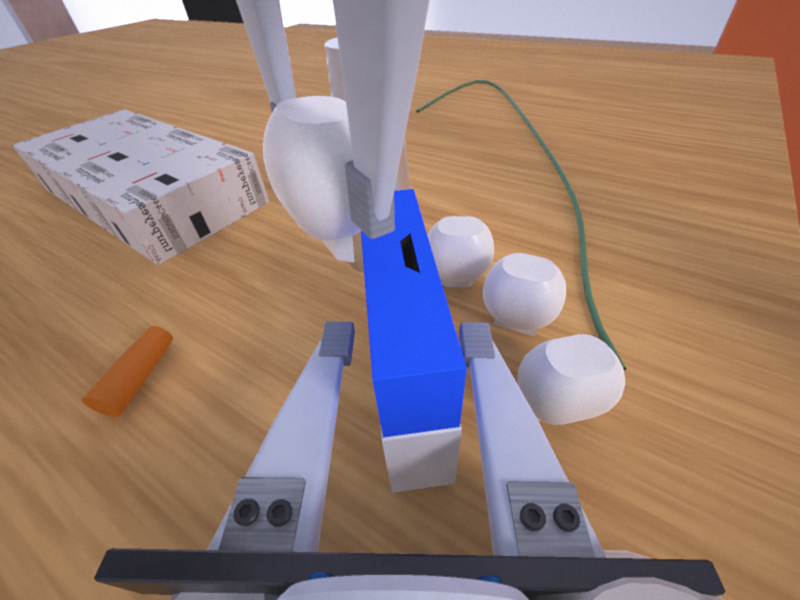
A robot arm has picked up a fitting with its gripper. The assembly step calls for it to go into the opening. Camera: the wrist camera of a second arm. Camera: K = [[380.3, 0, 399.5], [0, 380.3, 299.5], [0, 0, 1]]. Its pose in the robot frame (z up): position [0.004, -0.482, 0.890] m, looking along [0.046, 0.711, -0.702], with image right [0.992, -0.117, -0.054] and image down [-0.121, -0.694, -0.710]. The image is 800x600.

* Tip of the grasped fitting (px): (334, 247)
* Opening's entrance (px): (408, 252)
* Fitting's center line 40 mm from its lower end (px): (317, 111)
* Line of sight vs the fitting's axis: 56 degrees
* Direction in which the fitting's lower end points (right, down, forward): [-0.01, 0.74, 0.67]
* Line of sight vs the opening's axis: 52 degrees
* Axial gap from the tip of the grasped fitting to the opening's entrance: 4.8 mm
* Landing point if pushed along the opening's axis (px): (336, 259)
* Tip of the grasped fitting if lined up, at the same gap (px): (408, 240)
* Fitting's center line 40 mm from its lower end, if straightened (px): (305, 114)
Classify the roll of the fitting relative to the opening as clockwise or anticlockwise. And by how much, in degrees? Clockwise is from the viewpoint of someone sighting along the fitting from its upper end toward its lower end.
Anticlockwise, 24 degrees
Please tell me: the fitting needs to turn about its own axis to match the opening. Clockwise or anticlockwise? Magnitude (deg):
Clockwise, 24 degrees
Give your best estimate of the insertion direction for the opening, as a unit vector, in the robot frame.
[0.00, 0.00, -1.00]
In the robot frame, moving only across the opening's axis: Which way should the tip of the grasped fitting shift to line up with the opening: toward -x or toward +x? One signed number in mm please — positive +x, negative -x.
23.4
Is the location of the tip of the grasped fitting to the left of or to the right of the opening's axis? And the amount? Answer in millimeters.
Left, 23.4 mm
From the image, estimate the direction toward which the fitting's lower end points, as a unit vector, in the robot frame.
[-0.07, -0.04, -1.00]
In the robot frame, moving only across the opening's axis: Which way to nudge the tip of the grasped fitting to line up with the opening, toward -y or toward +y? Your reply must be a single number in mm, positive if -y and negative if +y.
0.6
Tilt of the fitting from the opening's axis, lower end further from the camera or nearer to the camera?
Nearer
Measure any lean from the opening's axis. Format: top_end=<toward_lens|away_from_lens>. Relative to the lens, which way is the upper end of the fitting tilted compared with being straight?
top_end=away_from_lens
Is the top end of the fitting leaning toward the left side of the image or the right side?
Right side
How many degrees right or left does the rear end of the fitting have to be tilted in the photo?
4° left.
